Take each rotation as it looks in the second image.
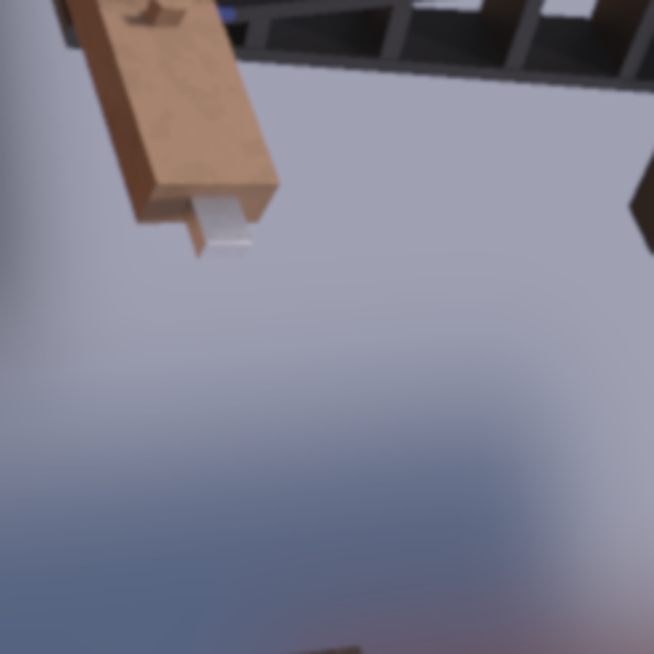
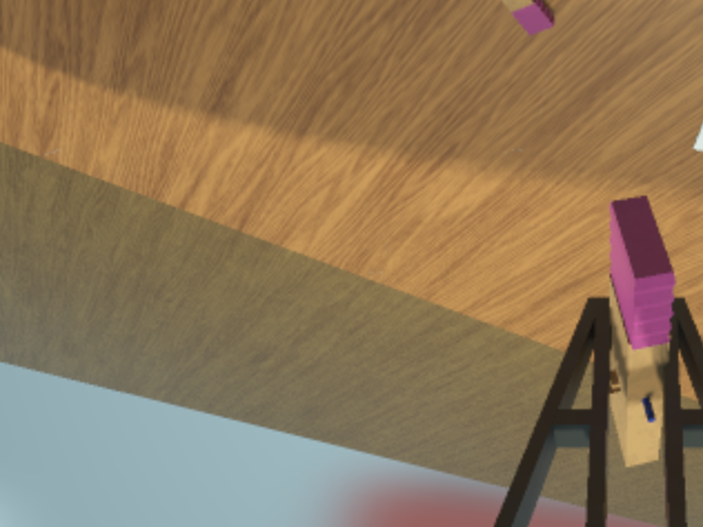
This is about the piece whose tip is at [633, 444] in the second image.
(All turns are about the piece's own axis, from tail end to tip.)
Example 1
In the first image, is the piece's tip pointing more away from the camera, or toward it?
Toward

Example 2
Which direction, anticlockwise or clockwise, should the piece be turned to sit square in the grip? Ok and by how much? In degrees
14 degrees clockwise

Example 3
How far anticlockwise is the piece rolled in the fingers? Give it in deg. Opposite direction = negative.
14
